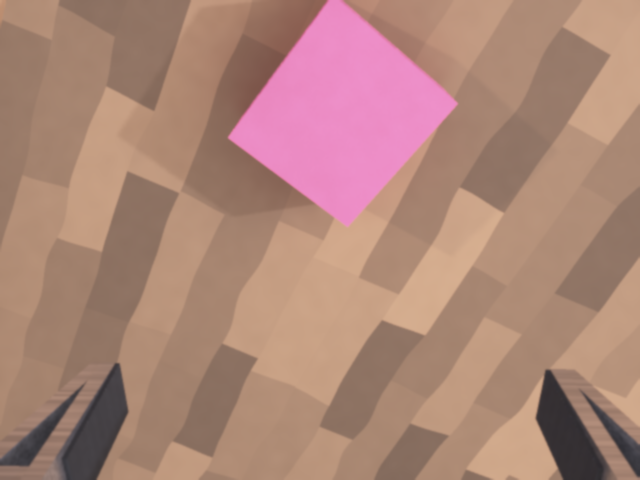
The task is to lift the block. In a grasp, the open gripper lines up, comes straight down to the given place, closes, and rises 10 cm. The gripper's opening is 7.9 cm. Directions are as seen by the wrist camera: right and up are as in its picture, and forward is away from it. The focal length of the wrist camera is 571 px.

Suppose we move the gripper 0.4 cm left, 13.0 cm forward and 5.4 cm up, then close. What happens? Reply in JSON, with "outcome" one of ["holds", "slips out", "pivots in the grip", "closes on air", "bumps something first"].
{"outcome": "slips out"}

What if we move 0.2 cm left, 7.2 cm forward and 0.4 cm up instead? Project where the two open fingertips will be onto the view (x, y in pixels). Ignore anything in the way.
(196, 315) and (446, 318)

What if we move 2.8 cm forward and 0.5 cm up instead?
(164, 336) and (494, 340)
